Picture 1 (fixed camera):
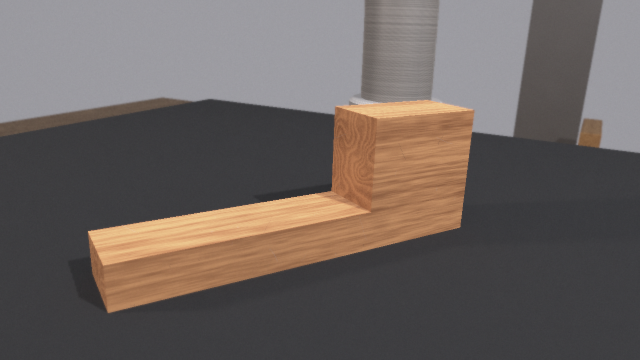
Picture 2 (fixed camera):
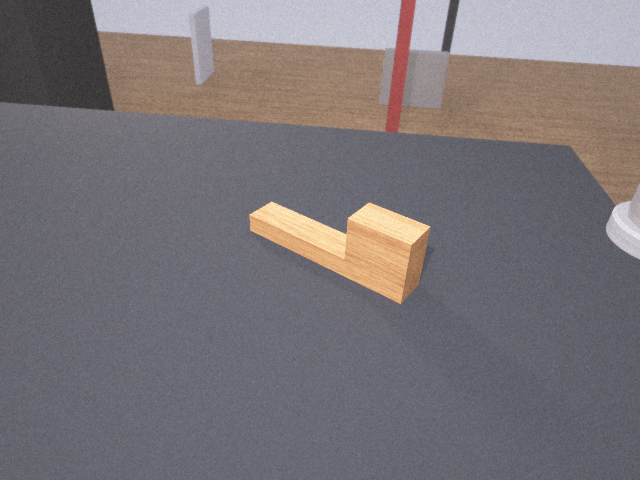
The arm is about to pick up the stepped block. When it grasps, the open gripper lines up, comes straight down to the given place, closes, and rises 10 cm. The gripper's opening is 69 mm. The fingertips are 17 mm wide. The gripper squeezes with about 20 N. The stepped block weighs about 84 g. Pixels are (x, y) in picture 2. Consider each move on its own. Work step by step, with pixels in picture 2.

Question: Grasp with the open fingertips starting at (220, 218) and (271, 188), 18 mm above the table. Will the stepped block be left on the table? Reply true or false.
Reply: Way in: clear.
Between the pads: nothing. They close 109 mm to the side of it.
Answer: true

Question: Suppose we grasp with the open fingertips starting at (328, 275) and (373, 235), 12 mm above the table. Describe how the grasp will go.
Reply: Way in: clear.
The fingers overlap it by 43 mm from their tips.
Width at the pads: 29 mm
Once gripped, the pads press on it head-on.
Weight: about 84 g
Center of mass: (353, 245), 3 mm horizontally from the middle of where it's gripped
The pads can hold that.
Answer: It's held firmly, and lifts cleanly.

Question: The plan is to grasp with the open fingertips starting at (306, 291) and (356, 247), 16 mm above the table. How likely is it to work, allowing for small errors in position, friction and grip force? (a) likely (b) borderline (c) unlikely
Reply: Way in: a finger hits the stepped block at (368, 209).
Answer: c
